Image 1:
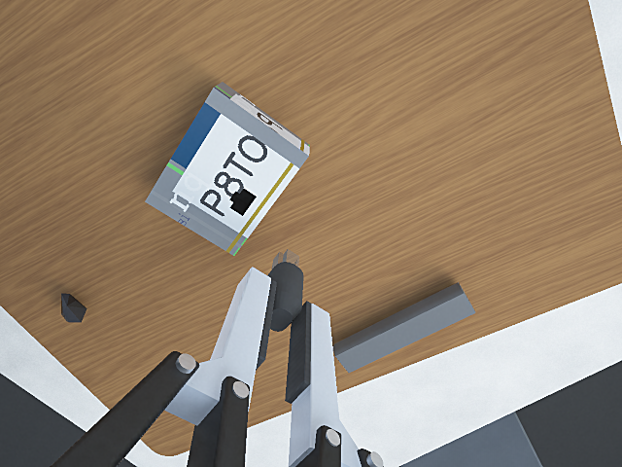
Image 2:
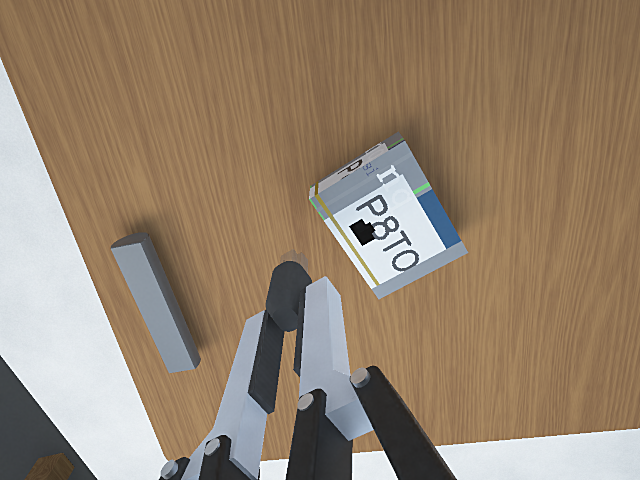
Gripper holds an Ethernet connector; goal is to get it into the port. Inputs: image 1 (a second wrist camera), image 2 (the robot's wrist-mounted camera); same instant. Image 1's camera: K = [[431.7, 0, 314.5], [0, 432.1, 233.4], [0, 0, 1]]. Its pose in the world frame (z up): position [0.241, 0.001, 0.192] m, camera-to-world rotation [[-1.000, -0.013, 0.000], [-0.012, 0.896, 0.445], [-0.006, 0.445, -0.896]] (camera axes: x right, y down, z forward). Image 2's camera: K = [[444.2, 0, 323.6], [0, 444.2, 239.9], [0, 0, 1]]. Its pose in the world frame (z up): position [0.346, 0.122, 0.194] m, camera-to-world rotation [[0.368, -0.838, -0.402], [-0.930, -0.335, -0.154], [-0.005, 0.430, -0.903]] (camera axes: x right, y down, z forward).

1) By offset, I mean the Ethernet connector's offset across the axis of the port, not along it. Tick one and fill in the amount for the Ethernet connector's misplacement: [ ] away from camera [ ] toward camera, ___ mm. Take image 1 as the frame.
Away from camera, 18.8 mm
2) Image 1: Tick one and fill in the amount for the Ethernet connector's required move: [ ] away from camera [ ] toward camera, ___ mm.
Toward camera, 18.8 mm
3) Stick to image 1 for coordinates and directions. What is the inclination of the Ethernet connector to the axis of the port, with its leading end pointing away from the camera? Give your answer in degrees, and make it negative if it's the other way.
0
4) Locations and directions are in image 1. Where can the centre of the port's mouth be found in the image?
[243, 202]
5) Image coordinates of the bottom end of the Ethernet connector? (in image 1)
[286, 261]
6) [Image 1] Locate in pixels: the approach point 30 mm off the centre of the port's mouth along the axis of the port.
[231, 231]
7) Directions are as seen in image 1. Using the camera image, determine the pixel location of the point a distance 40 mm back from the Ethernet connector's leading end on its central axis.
[279, 314]
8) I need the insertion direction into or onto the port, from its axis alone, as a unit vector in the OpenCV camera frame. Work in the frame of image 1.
[0.01, -0.44, 0.90]
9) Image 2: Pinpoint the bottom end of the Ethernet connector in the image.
[294, 261]
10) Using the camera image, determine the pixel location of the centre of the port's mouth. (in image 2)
[362, 232]
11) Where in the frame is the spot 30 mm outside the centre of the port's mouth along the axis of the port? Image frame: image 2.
[367, 264]
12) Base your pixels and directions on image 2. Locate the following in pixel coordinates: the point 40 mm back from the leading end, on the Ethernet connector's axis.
[287, 313]
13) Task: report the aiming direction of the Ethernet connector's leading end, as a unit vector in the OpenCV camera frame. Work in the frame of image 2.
[0.01, -0.43, 0.90]
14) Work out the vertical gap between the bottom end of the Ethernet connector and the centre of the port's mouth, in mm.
10.5 mm
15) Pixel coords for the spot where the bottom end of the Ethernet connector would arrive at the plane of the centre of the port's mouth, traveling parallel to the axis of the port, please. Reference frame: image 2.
[296, 251]
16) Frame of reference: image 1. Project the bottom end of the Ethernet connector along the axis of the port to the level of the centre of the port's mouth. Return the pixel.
[287, 250]
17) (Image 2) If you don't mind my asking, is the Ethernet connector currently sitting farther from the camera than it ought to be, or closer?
farther
